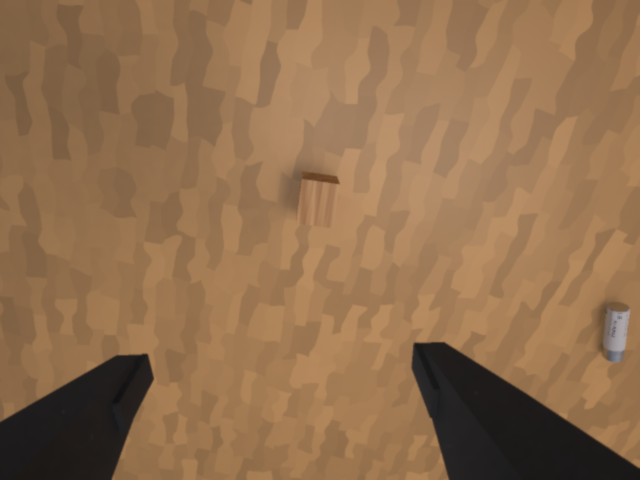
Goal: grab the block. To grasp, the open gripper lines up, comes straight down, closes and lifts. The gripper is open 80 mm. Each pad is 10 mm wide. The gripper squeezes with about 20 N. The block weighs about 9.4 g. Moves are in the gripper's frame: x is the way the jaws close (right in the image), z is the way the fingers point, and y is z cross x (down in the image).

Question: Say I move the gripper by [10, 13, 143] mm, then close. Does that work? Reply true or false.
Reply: false
